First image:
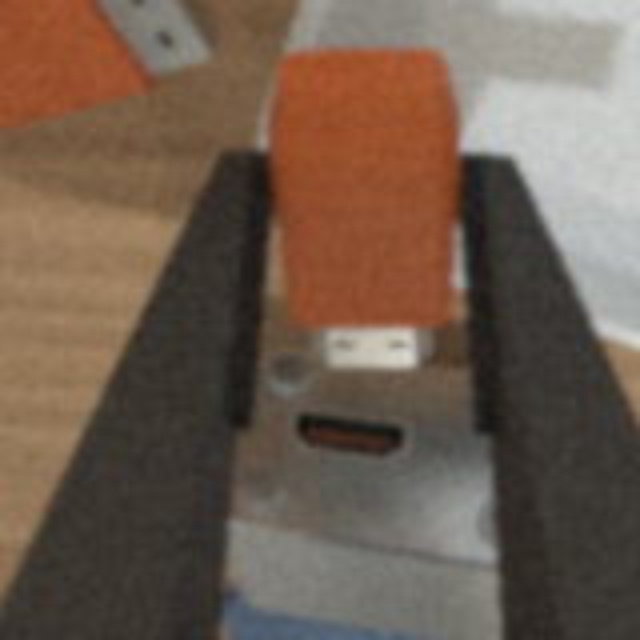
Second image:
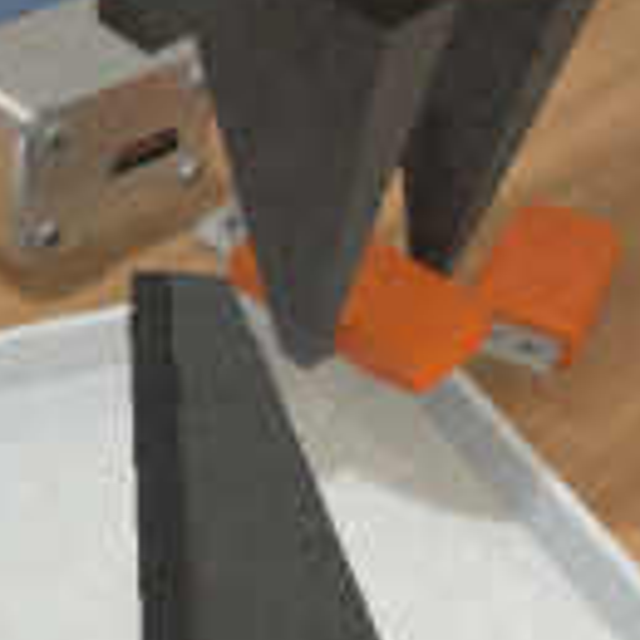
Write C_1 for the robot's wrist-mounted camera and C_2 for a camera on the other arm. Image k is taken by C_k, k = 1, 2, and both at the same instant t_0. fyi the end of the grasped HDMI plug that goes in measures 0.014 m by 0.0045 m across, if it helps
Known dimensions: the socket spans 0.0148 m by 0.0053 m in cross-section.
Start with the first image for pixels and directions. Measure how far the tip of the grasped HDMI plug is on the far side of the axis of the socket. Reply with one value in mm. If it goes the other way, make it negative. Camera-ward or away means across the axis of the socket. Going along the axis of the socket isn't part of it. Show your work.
The first image: leading end at (372, 351), socket at (349, 435)
The second image: leading end at (225, 213), socket at (146, 150)
Let g be the gap along the axis, d the offset away from the first image's camera, and s the offset to the right in the first image
s ≈ 2.9 mm
In the first image it looks 9.7 mm out along the axis: 0.51 g + 0.86 d - 0.02 s = 9.7
In the second image it looks 15.1 mm out along the axis: 0.8 g + 0.46 d - 0.39 s = 15.1
Solving: g = 20.9 mm, d = -1.0 mm
=> -1.0

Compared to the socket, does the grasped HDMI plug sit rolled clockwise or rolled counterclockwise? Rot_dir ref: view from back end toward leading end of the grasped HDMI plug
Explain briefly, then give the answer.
Across its leading end, its midline runs from (313, 351) to (431, 350)
Matched to the socket, that would run from (314, 344) to (431, 357)
So it's rolled about 8° counterclockwise
=> Counterclockwise

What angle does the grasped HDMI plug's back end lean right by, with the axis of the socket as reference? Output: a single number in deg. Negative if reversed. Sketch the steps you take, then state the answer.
Leading end at (372, 351)
30 mm back along its center line: (365, 170)
If it were straight, that would be at (374, 174)
The difference has a component of 9.2 px left
At about 10.06 px/mm, that's 9.2 / 10.06 = 0.9 mm
Its back end leans asin(0.9 / 30) = 2° that way, so its leading end points right
=> -2
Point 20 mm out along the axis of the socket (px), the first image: (347, 347)
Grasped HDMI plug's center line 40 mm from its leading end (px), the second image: (437, 345)
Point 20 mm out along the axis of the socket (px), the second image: (235, 207)
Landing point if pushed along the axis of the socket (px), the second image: (132, 153)
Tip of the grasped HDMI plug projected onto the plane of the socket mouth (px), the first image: (370, 442)
